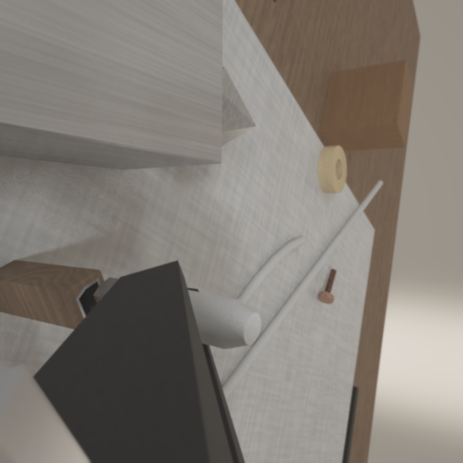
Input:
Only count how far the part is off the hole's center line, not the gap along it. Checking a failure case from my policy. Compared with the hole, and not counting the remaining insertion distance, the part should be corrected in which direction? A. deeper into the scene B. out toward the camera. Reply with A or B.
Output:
B
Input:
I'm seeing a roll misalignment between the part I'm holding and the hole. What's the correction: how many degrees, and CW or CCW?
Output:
6° CW
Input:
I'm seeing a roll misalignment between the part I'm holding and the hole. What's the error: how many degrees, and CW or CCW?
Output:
6° CCW
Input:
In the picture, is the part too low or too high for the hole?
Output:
It's too high in the picture.
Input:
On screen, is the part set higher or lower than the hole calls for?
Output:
higher
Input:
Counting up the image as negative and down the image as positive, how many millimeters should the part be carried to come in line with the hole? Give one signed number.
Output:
+2 mm
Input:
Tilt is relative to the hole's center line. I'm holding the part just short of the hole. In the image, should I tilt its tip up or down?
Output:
Down
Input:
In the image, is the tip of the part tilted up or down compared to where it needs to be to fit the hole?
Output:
up
